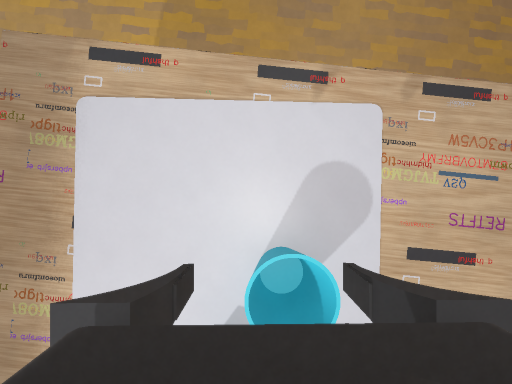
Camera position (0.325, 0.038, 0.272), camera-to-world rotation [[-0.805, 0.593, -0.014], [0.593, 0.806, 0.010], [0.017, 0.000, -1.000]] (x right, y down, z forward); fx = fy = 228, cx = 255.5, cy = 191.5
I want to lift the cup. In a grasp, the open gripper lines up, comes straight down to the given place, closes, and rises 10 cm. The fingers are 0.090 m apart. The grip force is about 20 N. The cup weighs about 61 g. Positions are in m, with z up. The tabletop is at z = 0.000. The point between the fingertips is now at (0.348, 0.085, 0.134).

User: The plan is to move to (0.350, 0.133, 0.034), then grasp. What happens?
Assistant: It's held firmly, and lifts cleanly.

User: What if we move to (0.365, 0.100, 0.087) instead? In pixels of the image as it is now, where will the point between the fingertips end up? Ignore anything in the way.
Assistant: (258, 282)

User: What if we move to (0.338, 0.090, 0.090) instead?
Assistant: (277, 254)
